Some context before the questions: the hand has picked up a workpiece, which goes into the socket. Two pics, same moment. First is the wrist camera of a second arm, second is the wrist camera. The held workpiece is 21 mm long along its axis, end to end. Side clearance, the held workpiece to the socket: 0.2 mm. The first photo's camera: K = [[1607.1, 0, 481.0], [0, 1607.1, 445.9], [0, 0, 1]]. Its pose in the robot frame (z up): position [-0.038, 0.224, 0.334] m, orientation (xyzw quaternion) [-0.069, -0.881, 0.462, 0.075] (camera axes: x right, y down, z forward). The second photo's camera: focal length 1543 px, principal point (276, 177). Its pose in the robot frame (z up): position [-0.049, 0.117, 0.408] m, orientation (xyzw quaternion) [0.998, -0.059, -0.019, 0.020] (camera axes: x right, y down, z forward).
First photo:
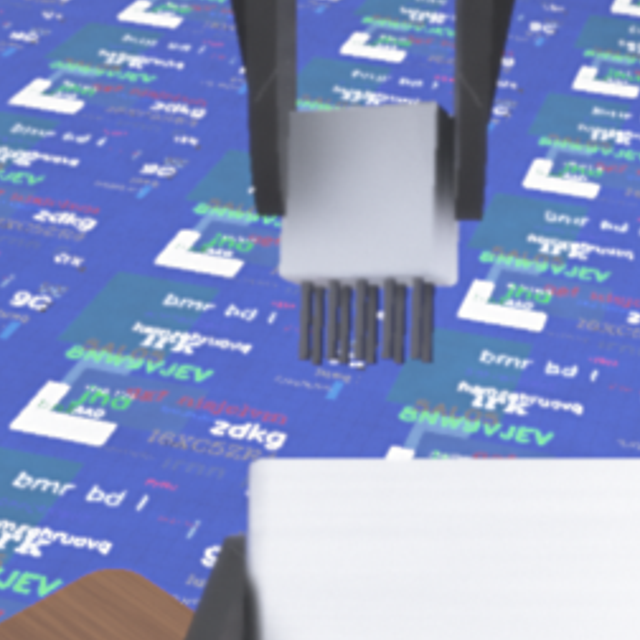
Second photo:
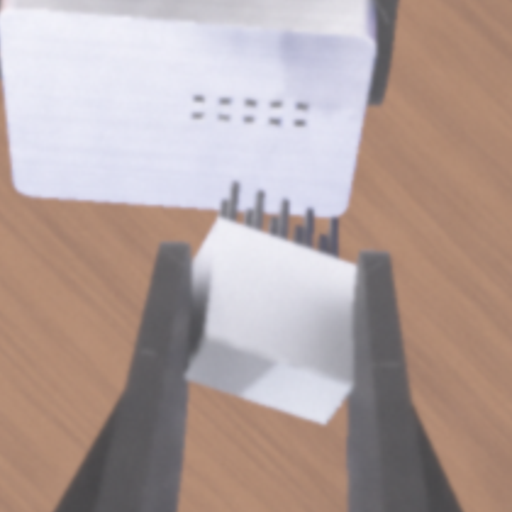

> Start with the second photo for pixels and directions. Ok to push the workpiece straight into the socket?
No. Tilt the workpiece's tail end 10° away from the camera, pivoting on its tip. Twist it 19° counterclockwise, as seen from its tail end. Shift the workpiece 0.33 cm left. Then push it straight in.
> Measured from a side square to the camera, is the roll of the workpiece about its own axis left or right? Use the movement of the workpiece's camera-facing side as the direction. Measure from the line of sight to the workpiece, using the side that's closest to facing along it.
Right
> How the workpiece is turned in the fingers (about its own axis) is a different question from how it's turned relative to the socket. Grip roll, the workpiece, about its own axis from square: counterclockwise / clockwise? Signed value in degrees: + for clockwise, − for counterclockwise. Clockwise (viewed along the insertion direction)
22
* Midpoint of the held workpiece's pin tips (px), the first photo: (365, 361)
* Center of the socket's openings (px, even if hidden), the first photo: (402, 496)
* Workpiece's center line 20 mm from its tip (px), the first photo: (373, 129)
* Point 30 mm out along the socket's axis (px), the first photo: (407, 162)
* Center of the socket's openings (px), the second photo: (250, 112)
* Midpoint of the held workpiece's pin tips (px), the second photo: (279, 210)
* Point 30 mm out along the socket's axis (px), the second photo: (234, 375)
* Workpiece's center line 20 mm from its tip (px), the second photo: (267, 371)
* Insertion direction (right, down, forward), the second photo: [0.03, -0.79, 0.61]
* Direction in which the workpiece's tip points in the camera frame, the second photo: [0.05, -0.66, 0.75]
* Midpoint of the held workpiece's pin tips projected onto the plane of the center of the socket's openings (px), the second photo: (283, 115)
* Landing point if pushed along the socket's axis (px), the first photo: (362, 496)
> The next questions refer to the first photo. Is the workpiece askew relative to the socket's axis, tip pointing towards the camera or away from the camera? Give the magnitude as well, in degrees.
Away, 10°
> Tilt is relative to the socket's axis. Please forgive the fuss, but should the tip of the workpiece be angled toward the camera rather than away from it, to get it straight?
Yes
